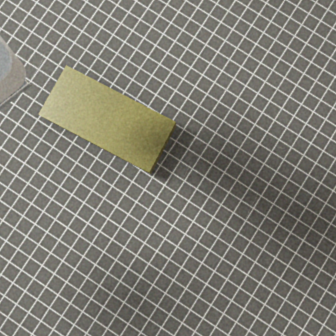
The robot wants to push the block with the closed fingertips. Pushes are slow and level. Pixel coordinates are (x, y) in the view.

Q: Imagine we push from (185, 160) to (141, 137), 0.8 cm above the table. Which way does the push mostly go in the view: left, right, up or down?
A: left

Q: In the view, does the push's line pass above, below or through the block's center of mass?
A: Through it

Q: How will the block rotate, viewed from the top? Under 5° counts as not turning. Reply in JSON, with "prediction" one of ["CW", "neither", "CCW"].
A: {"prediction": "neither"}
